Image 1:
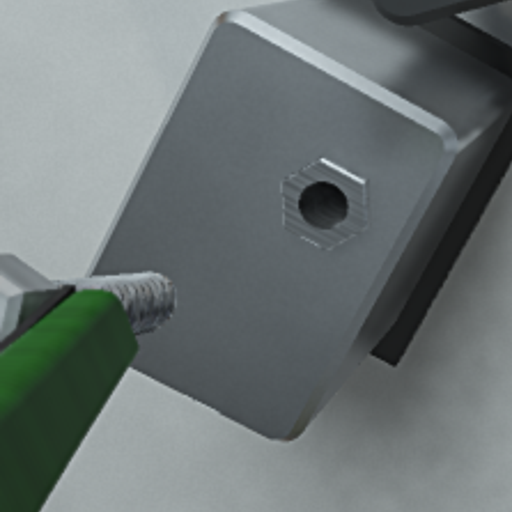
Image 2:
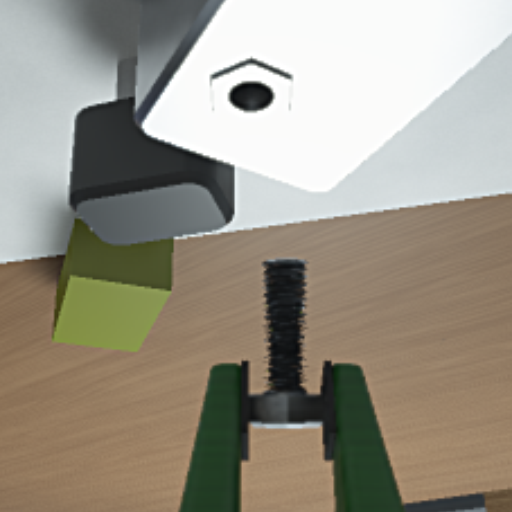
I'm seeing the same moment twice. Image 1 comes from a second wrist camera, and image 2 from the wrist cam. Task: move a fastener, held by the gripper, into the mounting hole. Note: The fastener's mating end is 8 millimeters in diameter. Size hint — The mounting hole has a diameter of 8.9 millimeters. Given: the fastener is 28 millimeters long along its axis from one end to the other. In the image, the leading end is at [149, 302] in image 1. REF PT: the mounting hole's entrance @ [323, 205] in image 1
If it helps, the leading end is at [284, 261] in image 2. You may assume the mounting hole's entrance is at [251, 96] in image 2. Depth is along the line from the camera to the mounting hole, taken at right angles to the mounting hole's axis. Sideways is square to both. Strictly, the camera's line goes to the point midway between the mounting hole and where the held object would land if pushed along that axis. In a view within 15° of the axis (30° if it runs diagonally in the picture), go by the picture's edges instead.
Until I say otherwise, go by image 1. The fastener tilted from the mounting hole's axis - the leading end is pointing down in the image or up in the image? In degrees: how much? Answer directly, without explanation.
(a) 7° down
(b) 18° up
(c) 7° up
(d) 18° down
d

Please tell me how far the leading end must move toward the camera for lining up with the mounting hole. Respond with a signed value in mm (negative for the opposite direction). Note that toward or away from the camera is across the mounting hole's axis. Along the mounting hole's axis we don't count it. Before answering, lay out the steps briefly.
Image 1: leading end at [149, 302], mounting hole at [323, 205]
Image 2: leading end at [284, 261], mounting hole at [251, 96]
Let g be the gap along the axis, d the offset away from image 1's camera, and s the offset downward in image 1
s ≈ -2.7 mm
In image 1 it looks 23.3 mm out along the axis: 0.55 g + 0.83 d + 0.01 s = 23.3
In image 2 it looks 26.2 mm out along the axis: 0.77 g - 0.36 d - 0.53 s = 26.2
Solving: g = 34.6 mm, d = 5.2 mm
Final answer: 5.2
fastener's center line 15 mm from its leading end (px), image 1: [56, 315]
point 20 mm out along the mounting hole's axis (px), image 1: [256, 252]
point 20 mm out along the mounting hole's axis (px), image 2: [251, 189]
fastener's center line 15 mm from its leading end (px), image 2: [285, 348]
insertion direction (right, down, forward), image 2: [0.00, -0.95, 0.32]
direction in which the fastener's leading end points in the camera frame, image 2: [-0.01, -1.00, -0.05]
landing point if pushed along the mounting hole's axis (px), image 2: [281, 94]
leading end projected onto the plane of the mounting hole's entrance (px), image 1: [292, 208]
